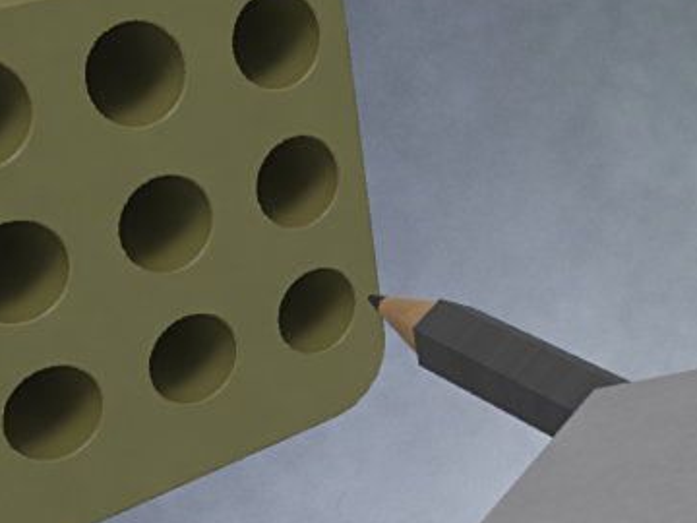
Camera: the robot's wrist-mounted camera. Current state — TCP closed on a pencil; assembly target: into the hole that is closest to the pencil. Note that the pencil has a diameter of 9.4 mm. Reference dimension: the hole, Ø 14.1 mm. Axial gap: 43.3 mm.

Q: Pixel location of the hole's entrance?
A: (167, 225)

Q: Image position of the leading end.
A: (371, 298)

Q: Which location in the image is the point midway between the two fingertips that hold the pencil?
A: (680, 447)

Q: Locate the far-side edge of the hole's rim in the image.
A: (206, 245)

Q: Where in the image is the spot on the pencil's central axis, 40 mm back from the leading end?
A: (559, 393)

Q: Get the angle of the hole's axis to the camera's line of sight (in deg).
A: 34 degrees

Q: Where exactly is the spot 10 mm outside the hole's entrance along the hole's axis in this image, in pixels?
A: (206, 246)

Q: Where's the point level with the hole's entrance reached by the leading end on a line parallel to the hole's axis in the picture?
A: (184, 202)

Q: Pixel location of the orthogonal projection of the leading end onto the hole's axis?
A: (352, 324)

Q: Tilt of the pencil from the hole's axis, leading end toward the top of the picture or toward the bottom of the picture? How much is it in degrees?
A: 0 degrees

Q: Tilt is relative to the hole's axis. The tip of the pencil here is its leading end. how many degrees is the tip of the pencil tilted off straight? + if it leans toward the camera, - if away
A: -8°

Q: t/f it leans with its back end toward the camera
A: true

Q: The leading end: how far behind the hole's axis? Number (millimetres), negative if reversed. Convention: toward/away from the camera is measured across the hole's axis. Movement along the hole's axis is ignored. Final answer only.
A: 0.6

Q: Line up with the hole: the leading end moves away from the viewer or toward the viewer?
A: Toward

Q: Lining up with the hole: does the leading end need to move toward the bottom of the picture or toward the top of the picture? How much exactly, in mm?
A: Down, 3.9 mm

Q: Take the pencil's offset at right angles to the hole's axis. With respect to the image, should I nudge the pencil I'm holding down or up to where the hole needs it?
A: down

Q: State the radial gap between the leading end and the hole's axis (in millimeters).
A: 4.0 mm
